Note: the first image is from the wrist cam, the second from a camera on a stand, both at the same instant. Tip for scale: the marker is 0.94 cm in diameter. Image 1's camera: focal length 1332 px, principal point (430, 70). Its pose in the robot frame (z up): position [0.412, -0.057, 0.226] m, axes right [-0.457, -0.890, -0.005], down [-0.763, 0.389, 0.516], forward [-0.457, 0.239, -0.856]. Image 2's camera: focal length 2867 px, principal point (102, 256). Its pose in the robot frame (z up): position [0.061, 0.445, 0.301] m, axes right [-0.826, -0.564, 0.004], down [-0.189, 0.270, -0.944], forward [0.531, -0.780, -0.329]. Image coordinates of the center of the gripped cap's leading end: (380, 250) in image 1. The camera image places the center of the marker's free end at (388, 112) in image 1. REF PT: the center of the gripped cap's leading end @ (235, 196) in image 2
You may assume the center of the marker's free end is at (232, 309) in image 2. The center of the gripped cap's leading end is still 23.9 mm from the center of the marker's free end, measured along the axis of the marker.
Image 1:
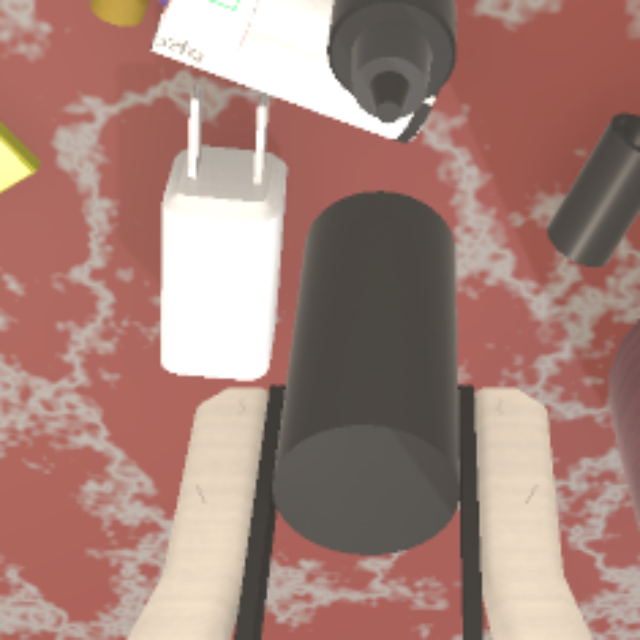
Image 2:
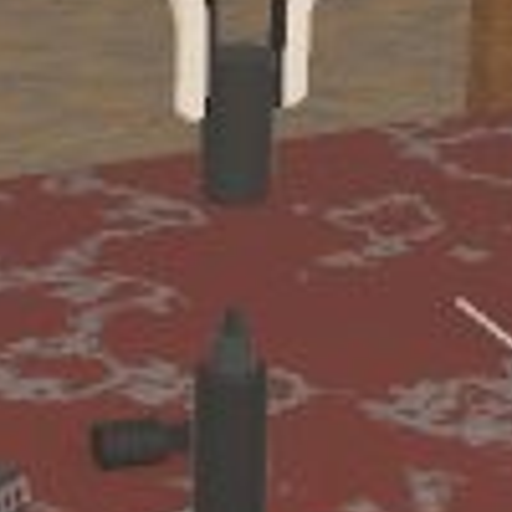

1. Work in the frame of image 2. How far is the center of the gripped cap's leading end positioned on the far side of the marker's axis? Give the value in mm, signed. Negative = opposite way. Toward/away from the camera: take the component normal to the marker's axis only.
-0.1
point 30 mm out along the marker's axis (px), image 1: (378, 291)
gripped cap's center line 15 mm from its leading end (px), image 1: (373, 361)
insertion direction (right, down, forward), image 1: [0.00, -0.52, 0.86]
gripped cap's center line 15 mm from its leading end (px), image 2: (237, 123)
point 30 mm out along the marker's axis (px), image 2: (235, 166)
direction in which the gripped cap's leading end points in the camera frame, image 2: [0.00, 0.94, 0.33]
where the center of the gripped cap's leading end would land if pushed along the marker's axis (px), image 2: (233, 309)
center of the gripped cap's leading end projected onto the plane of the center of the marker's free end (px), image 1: (388, 113)
